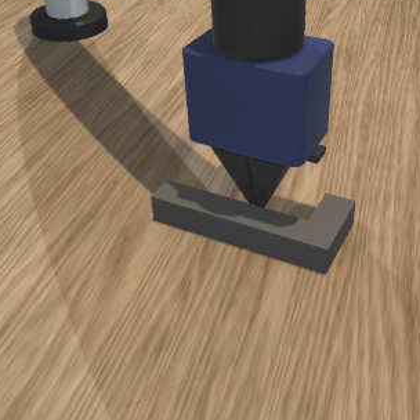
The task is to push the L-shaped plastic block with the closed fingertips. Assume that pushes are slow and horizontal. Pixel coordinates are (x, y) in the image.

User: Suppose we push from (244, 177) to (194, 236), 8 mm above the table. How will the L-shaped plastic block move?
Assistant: It slides, and turns counterclockwise by about 30° (seen from above).
